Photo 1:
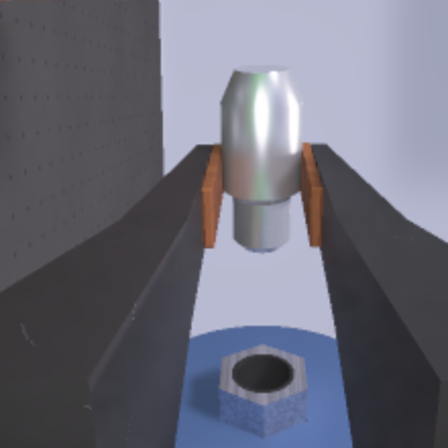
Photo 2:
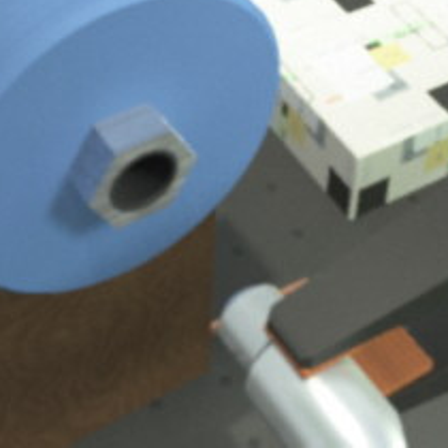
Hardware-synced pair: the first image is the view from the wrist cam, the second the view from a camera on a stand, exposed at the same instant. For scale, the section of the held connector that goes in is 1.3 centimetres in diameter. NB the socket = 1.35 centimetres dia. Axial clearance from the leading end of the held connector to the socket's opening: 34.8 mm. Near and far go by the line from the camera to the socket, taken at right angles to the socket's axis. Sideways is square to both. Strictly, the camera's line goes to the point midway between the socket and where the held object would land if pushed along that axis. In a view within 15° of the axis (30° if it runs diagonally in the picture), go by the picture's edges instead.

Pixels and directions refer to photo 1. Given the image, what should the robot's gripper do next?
It's lined up and straight, so guide it straight in.
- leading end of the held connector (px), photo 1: (261, 244)
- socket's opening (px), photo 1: (263, 372)
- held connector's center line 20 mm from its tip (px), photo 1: (261, 160)
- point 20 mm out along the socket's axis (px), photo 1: (262, 301)
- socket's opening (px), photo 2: (144, 180)
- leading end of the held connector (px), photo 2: (242, 305)
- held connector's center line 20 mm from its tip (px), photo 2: (308, 389)
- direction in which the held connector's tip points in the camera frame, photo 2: [-0.55, -0.51, 0.66]
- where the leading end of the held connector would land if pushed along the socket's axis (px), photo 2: (144, 181)
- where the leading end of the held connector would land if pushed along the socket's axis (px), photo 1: (262, 372)

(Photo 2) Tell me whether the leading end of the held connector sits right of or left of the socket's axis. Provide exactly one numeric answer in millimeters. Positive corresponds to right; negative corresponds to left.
0

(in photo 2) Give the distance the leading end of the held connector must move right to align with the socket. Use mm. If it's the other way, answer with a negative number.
0
